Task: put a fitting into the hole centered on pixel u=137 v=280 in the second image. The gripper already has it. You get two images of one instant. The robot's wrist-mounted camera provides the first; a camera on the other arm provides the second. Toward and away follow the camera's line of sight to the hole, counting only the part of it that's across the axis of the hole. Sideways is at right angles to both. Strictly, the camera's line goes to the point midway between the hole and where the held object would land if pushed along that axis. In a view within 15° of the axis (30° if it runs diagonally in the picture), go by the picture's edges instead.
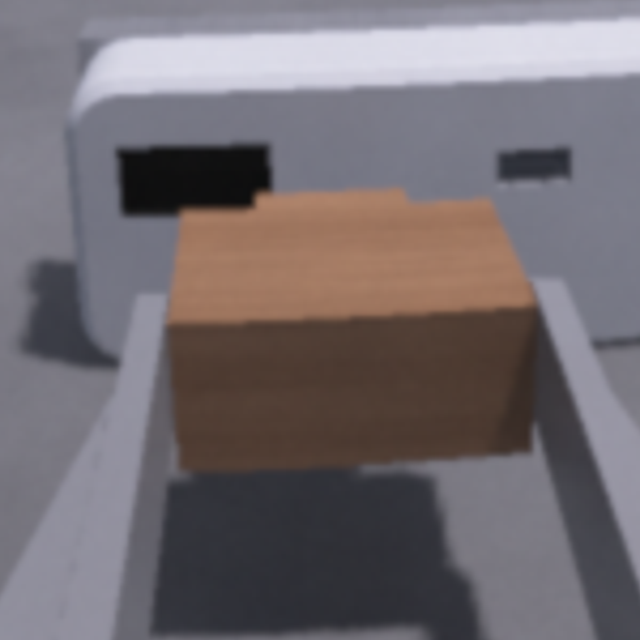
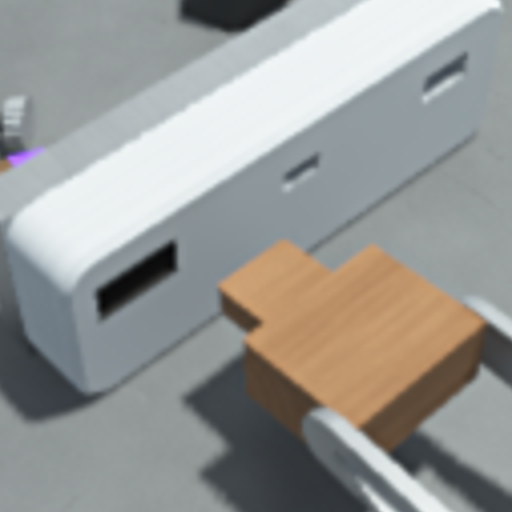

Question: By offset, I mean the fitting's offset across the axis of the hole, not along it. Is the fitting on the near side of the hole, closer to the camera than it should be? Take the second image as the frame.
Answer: No
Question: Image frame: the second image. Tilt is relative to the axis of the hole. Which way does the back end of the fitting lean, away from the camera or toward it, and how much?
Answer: Toward the camera, 1.6 degrees.
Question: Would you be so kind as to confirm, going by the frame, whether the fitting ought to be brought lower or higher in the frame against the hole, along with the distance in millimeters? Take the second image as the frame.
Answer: Lower, 15.6 mm
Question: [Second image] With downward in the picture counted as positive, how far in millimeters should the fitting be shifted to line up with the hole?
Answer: +15.6 mm
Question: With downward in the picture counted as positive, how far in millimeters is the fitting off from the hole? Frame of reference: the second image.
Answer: -15.6 mm
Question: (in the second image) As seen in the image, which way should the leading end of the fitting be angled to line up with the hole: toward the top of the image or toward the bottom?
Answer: top
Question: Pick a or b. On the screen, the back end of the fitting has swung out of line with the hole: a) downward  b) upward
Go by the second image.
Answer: b
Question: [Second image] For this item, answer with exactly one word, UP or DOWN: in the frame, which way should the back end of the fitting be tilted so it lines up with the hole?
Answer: DOWN
